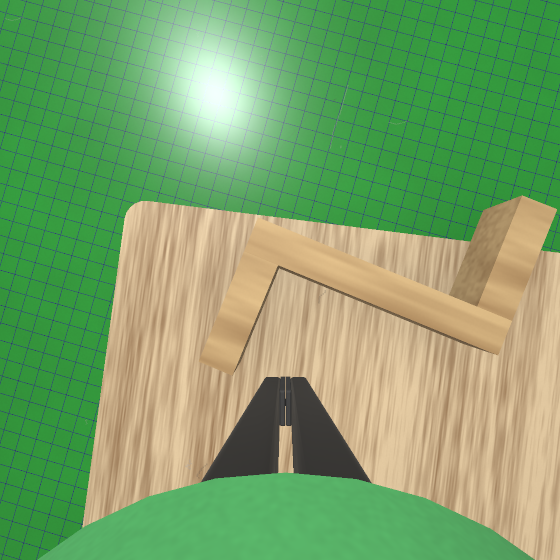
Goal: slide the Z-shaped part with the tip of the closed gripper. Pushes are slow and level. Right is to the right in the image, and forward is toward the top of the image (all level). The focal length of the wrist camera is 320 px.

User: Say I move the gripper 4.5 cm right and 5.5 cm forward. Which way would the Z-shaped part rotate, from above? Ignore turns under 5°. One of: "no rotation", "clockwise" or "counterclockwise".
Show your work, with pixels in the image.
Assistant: The push goes from (285, 391) to (388, 263).
In the image, it goes mostly up.
The center of mass is at (368, 285).
The push's line passes through the center of mass.
Pushing up, through the center of mass, slides it with almost no turn.
Answer: no rotation
